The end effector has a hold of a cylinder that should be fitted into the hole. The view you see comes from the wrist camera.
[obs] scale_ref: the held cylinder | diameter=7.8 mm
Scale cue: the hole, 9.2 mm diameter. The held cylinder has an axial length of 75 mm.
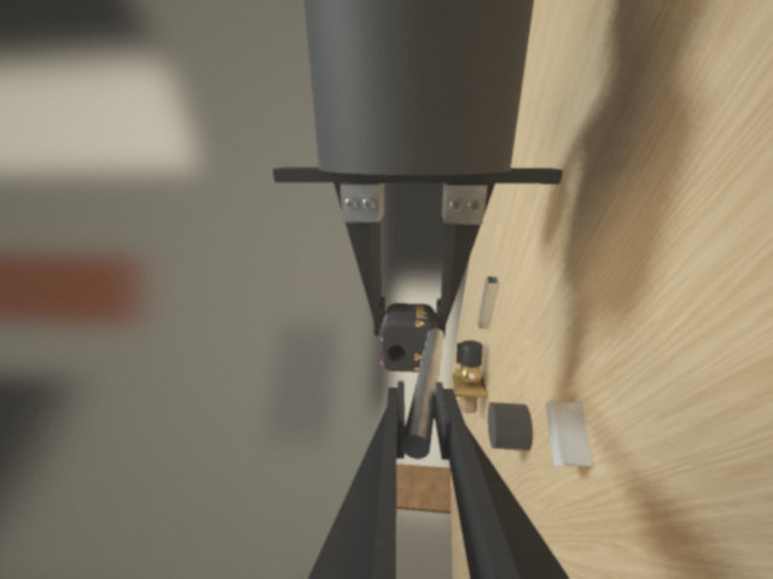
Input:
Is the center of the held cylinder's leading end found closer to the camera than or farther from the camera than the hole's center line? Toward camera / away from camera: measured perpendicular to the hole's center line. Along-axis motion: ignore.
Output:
Closer

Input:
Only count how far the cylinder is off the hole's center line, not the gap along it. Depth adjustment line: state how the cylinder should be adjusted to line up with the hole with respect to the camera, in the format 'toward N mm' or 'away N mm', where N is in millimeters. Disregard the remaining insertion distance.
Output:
away 10.8 mm

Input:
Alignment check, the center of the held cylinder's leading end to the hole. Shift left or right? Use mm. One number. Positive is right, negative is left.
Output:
-19.0

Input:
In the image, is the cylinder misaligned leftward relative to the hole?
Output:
No

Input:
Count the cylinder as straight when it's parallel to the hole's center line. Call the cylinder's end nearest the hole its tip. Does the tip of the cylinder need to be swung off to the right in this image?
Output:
No.

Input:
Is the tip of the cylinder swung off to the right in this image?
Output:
Yes.

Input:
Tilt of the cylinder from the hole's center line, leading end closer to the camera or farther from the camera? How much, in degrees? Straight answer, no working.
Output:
0 deg

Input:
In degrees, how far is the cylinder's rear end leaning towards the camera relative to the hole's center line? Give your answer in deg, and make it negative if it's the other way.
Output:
0
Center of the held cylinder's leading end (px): (435, 336)
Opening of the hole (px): (396, 353)
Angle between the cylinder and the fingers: 10 deg
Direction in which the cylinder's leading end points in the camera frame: [0.19, -0.27, 0.94]
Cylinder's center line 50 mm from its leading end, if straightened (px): (442, 395)
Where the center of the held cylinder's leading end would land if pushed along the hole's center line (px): (435, 335)
